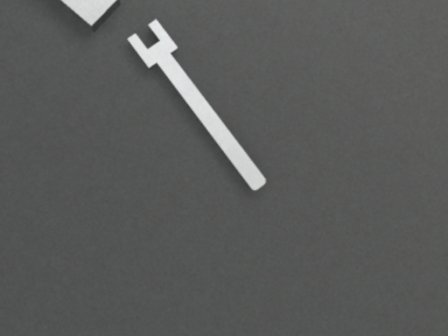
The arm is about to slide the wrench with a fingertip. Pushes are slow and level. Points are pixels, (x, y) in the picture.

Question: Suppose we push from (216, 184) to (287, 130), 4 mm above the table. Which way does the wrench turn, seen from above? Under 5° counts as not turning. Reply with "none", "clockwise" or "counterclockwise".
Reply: counterclockwise
